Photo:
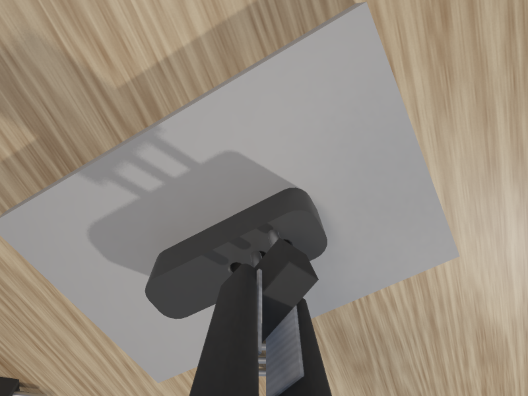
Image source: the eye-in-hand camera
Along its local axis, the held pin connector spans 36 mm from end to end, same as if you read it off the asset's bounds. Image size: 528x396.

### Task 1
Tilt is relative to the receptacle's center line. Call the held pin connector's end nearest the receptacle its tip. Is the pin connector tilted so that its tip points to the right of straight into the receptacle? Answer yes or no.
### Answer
no
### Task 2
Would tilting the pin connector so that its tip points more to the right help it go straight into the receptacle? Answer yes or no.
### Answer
yes
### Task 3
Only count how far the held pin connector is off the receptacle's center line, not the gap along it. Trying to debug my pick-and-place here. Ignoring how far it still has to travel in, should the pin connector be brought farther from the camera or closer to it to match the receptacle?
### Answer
Farther
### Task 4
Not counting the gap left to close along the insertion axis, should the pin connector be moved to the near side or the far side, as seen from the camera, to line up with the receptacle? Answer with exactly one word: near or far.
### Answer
far
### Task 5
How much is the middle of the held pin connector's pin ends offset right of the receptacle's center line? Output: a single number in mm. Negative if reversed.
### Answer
-1.8
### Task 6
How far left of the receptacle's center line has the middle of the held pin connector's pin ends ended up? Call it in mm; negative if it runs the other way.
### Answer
+1.8
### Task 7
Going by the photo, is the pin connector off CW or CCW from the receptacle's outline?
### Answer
It's off 23° CCW.
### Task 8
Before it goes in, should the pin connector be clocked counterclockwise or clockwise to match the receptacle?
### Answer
clockwise
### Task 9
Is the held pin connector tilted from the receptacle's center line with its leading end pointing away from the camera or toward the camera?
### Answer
away
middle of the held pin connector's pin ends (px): (255, 255)
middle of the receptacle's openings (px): (259, 257)
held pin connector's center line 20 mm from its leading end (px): (262, 283)
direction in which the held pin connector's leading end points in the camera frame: [-0.15, -0.37, 0.92]
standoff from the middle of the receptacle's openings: 3.6 mm
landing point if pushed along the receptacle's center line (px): (255, 250)
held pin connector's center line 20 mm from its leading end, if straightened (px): (256, 287)
